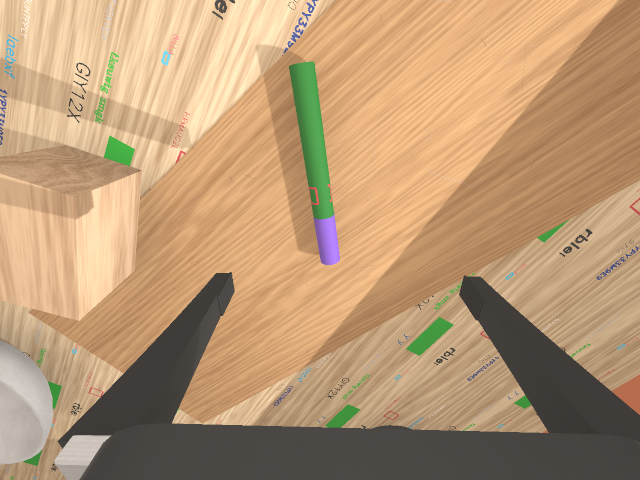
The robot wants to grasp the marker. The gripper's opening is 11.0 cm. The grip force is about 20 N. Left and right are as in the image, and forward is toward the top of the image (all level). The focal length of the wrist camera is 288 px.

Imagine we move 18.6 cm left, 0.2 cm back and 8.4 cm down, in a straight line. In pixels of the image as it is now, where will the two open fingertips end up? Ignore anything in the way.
[24, 217] and [166, 218]

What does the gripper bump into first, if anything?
The wooden block

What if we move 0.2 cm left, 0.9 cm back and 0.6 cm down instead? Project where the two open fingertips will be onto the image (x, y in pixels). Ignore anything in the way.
[235, 288] and [448, 292]

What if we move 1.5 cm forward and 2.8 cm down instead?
[244, 230] and [446, 232]

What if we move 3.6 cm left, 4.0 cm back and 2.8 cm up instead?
[150, 386] and [387, 391]

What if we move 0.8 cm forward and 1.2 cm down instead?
[238, 255] and [454, 257]
